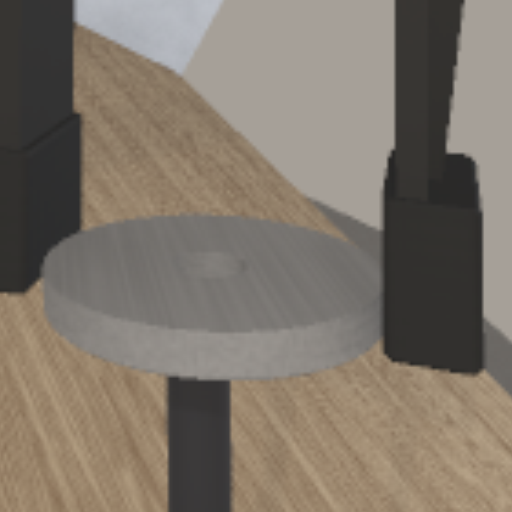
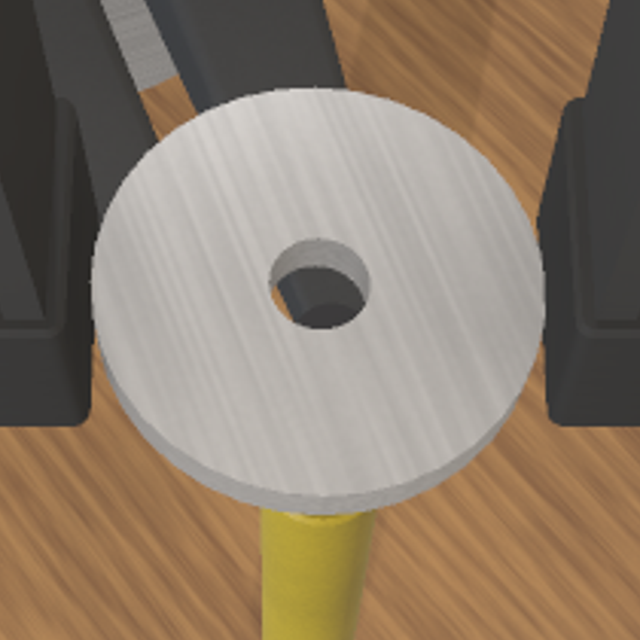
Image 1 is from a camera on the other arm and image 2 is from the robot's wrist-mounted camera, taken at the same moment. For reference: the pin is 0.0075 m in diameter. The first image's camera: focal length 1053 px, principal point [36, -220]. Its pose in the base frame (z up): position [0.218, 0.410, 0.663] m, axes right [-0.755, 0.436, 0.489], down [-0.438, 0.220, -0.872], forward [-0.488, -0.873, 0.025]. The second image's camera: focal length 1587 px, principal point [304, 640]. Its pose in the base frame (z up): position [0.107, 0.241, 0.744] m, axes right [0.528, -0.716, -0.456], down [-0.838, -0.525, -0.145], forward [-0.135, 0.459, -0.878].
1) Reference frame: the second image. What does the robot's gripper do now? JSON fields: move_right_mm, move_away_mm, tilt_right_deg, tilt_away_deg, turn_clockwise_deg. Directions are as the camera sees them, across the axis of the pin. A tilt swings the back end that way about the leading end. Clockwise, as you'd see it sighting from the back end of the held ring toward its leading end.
{"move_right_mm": 1.6, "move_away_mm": 0.2, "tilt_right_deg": -1, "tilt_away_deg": 1, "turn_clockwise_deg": 0}
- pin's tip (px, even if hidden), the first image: [198, 352]
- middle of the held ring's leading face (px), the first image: [211, 306]
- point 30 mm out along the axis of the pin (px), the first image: [194, 96]
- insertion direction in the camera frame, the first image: [0.00, 1.00, -0.09]
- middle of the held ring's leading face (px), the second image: [316, 309]
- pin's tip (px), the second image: [332, 338]
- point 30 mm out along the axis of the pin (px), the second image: [347, 150]
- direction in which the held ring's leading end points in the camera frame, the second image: [-0.05, 0.28, 0.96]
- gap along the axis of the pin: 5.6 mm
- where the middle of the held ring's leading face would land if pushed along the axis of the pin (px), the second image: [315, 339]
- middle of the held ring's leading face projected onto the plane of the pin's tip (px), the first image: [211, 354]

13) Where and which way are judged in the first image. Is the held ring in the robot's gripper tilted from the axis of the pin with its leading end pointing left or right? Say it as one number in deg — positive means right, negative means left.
+1
